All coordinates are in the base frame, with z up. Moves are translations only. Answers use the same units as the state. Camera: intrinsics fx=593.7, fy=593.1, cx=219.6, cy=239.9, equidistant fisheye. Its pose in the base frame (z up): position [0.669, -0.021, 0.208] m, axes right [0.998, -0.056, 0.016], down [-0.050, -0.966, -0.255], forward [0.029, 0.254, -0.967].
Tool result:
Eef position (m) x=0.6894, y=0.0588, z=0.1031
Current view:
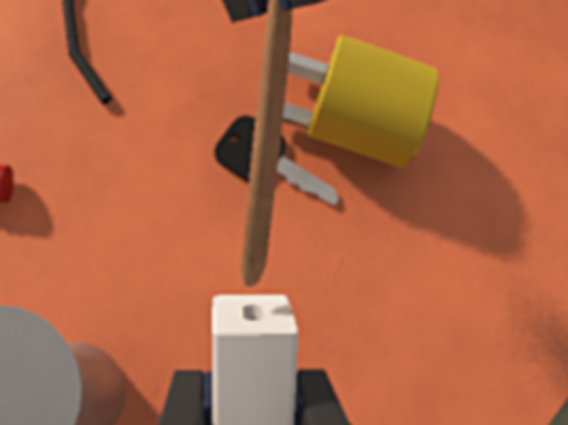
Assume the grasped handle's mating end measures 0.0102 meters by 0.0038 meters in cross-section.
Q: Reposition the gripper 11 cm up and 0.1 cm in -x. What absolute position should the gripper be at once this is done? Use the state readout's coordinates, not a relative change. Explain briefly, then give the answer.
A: Now at x=0.6894, y=0.0588, z=0.1031
Move by x=-0.0010, y=0.0000, z=0.1100
x: 0.6894 - 0.0010 = 0.6884
y: 0.0588 + 0.0000 = 0.0588
z: 0.1031 + 0.1100 = 0.2131
Answer: x=0.6884, y=0.0588, z=0.2131
